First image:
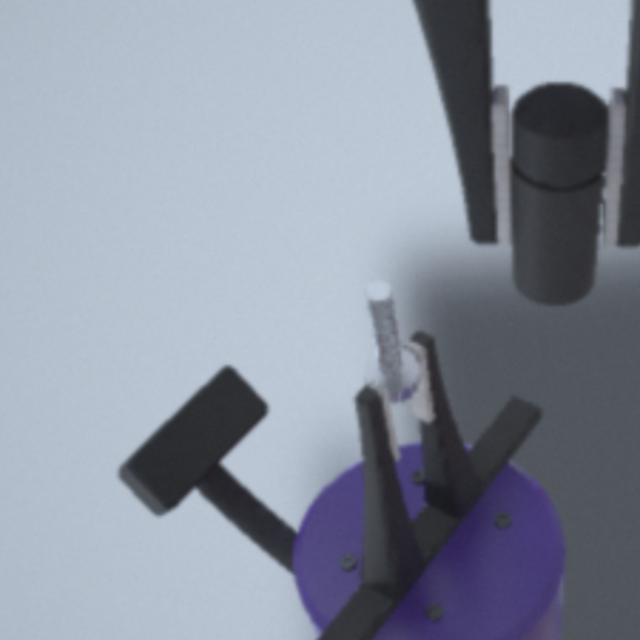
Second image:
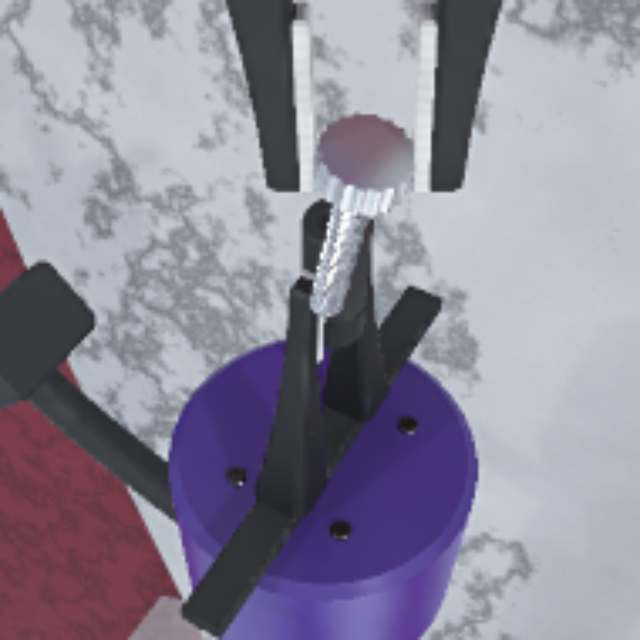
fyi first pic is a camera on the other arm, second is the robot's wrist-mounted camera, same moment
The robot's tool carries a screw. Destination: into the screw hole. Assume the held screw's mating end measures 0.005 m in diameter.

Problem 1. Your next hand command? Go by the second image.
Swing the screw's tail end 7 deg left and 7 deg to the far side, pivoting on its leading end. Shift the screw 1.4 mm right and 35.6 mm to the far side. Then push it straight in.

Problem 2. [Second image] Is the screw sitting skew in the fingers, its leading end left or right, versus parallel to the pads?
Left
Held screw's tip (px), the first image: (378, 290)
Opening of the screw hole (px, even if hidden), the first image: (553, 277)
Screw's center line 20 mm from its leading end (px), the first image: (387, 345)
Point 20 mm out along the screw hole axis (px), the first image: (549, 360)
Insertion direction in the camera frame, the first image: [0.02, -0.66, -0.75]
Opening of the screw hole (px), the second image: (336, 220)
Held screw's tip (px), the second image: (326, 302)
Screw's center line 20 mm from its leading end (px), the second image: (347, 224)
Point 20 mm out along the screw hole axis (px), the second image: (339, 139)
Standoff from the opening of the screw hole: 20.7 mm
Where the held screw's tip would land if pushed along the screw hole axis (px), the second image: (324, 382)
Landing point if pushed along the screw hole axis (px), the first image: (365, 205)
